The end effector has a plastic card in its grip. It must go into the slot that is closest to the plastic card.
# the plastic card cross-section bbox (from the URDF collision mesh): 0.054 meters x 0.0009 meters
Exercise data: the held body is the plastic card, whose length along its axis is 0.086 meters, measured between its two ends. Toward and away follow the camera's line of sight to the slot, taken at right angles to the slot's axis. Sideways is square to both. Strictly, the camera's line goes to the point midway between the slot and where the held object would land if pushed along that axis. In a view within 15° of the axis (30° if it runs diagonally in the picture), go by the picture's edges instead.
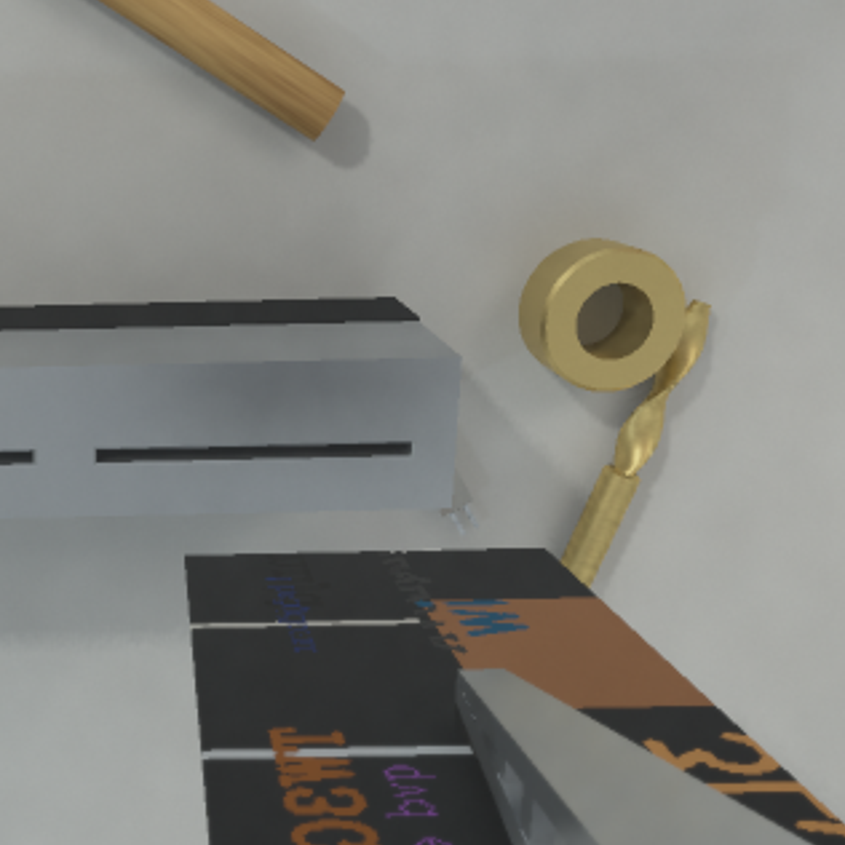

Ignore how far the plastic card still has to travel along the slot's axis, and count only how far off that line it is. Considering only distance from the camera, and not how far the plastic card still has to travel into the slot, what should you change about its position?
Move it closer to the camera
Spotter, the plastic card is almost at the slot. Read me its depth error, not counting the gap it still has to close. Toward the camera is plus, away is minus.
-11 mm
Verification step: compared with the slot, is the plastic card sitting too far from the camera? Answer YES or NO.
YES
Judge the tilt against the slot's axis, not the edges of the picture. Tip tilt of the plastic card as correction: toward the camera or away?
As correction, the tip should be tilted 4° toward the camera.
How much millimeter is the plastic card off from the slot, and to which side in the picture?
11 mm to the right
